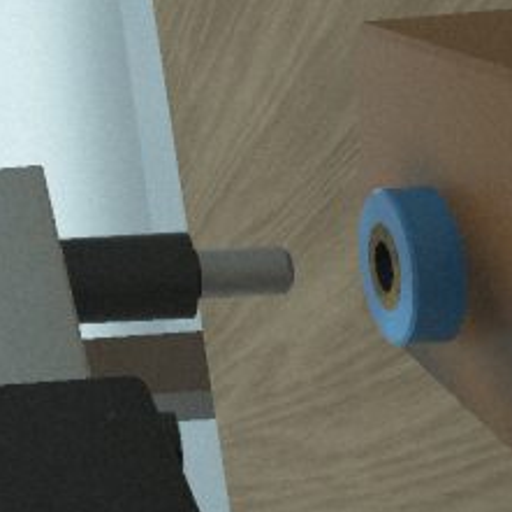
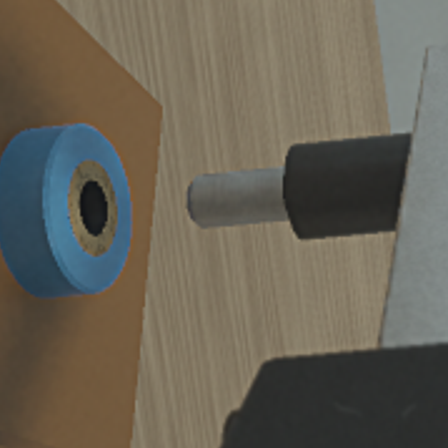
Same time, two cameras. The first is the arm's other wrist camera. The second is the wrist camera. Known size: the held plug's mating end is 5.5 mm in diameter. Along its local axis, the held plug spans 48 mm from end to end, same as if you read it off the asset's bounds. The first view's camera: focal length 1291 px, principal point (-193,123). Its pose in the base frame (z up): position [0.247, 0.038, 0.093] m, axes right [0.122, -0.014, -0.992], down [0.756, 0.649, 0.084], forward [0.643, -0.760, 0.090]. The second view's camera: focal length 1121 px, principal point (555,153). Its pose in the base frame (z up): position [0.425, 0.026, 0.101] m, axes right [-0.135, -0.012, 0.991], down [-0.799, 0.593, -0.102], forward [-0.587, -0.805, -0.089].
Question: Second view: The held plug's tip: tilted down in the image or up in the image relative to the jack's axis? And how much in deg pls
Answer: 0 degrees
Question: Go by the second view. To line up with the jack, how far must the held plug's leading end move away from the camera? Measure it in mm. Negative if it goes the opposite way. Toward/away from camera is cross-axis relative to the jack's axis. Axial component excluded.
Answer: -0.4
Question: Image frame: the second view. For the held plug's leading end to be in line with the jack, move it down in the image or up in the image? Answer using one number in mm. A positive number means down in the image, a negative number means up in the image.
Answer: -0.5
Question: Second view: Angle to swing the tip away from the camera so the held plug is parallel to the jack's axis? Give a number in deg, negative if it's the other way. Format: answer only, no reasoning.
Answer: 1
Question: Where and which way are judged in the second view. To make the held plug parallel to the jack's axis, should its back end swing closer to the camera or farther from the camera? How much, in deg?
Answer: 1 degree closer
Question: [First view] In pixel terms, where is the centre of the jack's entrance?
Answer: (384,266)
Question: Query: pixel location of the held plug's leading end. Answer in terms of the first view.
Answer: (289,269)
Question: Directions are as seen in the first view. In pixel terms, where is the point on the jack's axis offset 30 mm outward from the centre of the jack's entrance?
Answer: (112,286)
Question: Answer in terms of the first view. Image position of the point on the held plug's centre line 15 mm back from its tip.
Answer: (153,276)
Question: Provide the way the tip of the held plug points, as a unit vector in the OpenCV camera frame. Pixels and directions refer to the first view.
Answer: [0.99, -0.06, -0.09]
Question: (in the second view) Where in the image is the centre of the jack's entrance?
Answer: (93,207)
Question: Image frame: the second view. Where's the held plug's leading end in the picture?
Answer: (193,202)
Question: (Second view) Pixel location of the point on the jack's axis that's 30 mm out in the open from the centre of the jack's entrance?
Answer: (380,178)
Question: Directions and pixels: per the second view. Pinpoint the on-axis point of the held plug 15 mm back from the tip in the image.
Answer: (338,188)
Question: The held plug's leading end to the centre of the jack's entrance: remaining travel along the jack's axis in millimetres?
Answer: 10.4 mm
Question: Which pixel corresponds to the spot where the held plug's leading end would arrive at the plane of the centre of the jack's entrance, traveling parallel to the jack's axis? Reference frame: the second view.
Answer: (95,212)
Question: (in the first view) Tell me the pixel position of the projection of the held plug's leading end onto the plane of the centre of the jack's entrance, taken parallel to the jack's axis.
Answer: (385,262)
